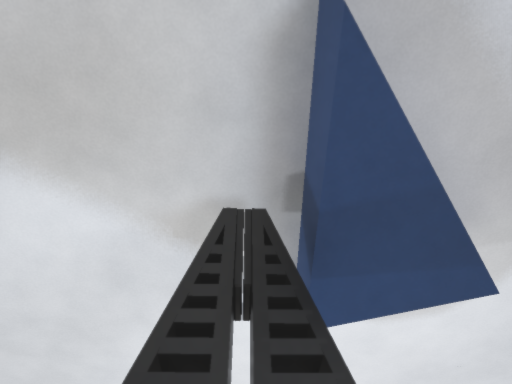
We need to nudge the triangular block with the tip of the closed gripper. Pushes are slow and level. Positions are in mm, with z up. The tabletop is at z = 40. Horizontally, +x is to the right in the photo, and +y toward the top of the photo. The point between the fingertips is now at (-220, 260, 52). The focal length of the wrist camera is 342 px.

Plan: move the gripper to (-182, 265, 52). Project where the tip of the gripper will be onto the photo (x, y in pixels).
(362, 215)

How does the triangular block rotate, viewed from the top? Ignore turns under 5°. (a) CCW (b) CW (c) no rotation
c

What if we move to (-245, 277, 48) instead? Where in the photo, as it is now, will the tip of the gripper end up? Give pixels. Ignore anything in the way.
(162, 178)

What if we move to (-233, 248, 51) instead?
(207, 252)
